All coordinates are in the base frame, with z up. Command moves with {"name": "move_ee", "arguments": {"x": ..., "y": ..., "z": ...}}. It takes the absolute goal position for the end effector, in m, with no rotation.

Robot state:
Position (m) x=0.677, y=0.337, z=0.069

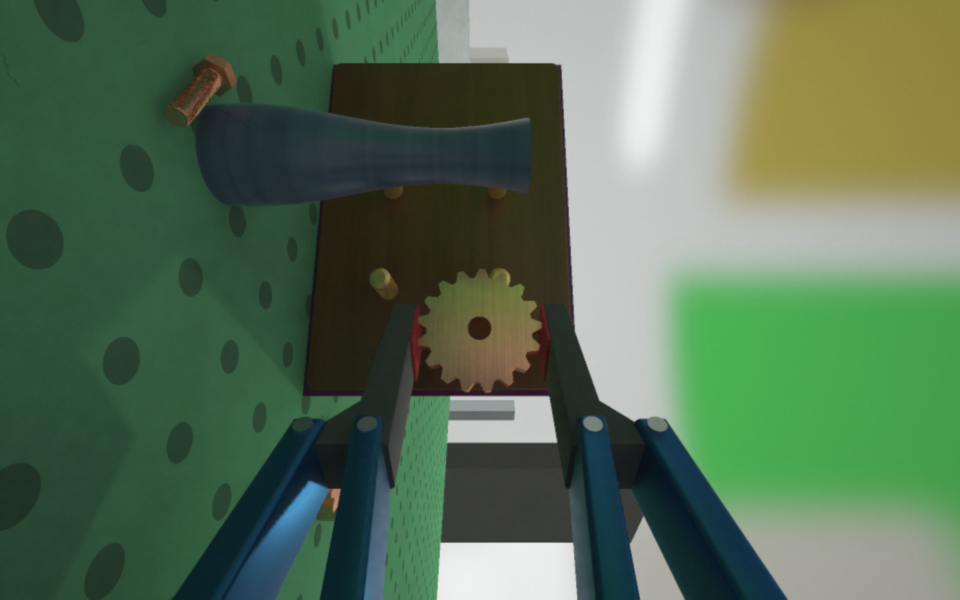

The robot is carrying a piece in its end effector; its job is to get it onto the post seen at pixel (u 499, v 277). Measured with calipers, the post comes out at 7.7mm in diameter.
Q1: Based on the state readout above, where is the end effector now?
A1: x=0.677, y=0.337, z=0.069

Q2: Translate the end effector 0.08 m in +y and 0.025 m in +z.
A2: {"name": "move_ee", "arguments": {"x": 0.677, "y": 0.417, "z": 0.094}}
